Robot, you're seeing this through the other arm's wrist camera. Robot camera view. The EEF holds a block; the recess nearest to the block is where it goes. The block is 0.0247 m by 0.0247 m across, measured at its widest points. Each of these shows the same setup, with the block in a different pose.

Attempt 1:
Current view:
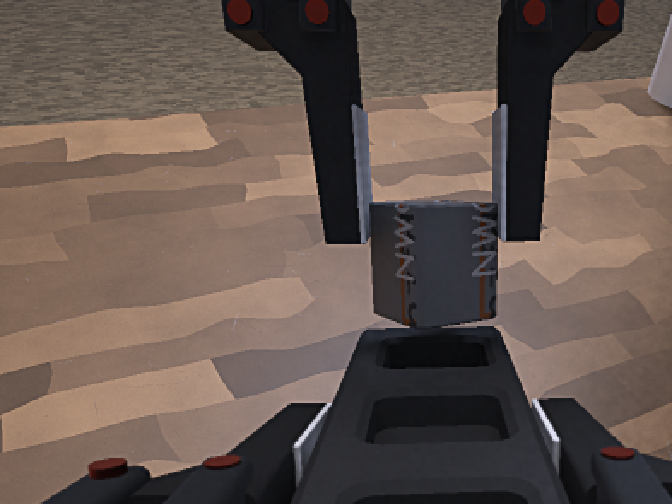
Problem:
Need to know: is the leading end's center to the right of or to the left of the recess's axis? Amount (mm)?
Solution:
left, 0.1 mm

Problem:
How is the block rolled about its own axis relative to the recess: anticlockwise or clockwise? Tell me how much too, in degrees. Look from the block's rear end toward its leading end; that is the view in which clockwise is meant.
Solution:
anticlockwise, 32°

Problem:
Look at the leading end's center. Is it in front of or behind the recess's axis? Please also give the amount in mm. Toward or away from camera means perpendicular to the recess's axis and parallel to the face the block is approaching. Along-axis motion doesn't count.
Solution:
behind, 6.5 mm

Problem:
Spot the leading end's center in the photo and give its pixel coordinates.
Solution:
x=434, y=315

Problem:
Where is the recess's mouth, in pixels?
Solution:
x=435, y=350

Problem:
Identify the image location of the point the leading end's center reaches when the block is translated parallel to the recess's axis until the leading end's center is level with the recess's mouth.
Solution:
x=435, y=343

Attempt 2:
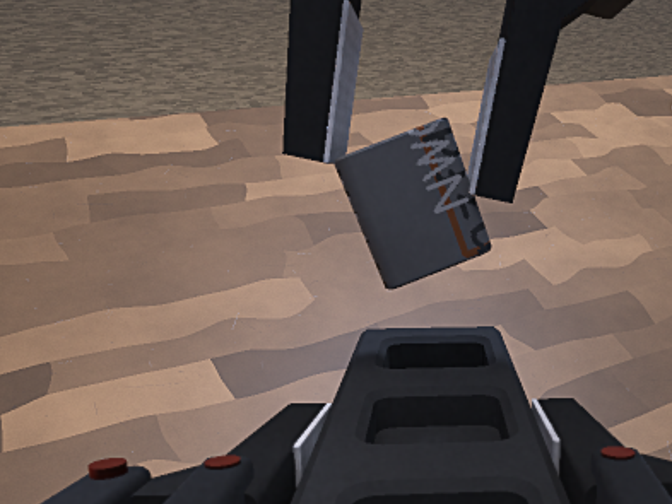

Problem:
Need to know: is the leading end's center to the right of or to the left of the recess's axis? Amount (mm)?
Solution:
right, 0.4 mm

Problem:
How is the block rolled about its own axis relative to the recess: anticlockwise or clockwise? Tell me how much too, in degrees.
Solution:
anticlockwise, 6°

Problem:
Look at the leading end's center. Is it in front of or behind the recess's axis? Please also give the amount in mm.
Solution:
in front, 6.7 mm

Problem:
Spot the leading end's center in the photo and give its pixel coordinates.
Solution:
x=435, y=264

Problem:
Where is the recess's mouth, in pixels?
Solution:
x=435, y=350

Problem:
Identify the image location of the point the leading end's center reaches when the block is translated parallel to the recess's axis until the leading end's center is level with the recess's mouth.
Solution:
x=437, y=358
